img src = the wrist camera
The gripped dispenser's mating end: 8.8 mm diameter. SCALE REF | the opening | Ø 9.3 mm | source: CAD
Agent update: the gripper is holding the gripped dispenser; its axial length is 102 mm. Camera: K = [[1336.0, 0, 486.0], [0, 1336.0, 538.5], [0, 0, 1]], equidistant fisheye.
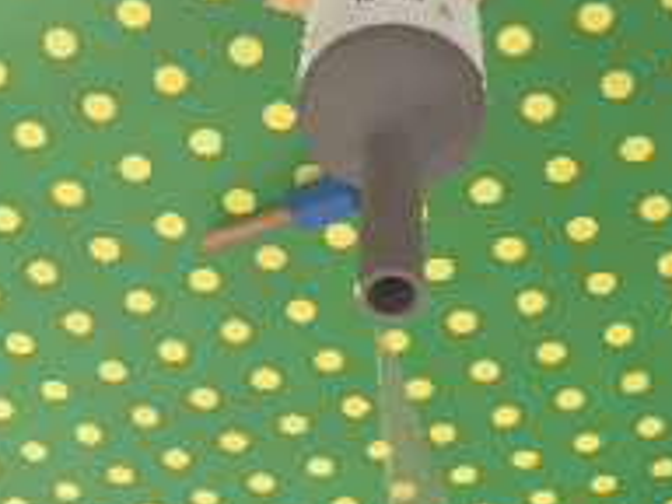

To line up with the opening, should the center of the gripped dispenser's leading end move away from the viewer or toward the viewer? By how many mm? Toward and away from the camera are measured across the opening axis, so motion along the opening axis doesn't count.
Away, 21 mm
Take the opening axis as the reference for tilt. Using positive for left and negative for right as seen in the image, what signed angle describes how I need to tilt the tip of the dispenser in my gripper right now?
-8°
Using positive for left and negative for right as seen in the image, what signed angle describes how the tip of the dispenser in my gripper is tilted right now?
8°
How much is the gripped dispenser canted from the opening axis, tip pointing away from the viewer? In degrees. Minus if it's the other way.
3
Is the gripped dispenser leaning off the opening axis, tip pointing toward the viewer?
No
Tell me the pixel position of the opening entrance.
[392, 295]
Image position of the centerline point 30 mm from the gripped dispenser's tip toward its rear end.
[408, 463]
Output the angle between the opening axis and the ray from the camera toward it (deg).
40°
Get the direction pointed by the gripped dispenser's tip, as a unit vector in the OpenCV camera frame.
[-0.19, -0.72, 0.66]
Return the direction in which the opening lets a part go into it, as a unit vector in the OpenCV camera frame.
[-0.05, -0.77, 0.64]
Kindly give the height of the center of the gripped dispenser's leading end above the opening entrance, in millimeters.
34 mm
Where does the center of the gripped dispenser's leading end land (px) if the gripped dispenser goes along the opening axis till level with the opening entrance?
[381, 202]
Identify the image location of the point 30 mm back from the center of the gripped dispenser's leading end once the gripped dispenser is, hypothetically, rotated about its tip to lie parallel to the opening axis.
[380, 473]
